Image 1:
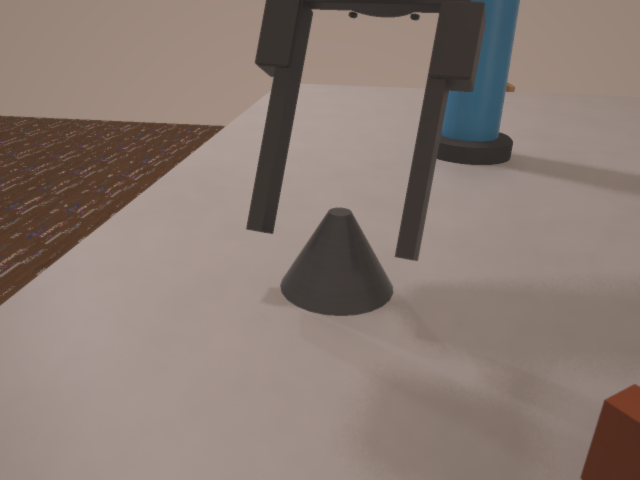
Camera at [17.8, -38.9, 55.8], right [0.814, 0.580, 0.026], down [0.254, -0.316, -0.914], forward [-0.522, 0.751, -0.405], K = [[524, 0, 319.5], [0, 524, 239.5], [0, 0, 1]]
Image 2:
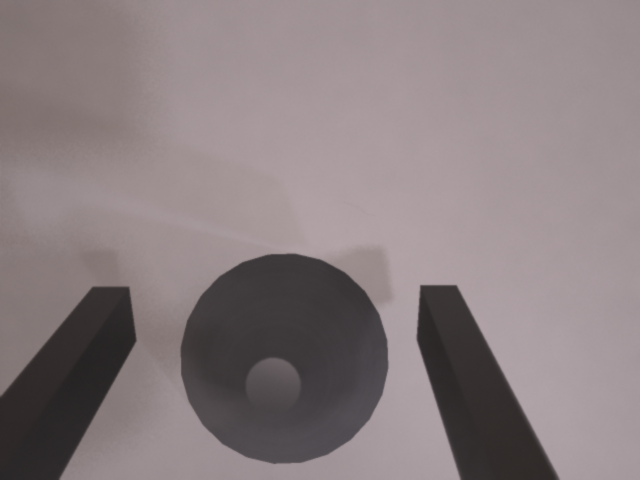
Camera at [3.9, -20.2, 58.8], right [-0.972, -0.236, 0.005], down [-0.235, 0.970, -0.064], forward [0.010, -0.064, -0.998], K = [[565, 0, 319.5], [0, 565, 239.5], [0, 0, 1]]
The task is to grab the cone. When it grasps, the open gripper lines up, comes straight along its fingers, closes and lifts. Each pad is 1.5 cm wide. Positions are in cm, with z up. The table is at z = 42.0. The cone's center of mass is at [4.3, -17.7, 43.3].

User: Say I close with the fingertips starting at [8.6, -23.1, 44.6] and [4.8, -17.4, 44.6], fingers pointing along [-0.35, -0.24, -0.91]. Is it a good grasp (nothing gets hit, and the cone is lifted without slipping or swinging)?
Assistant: No
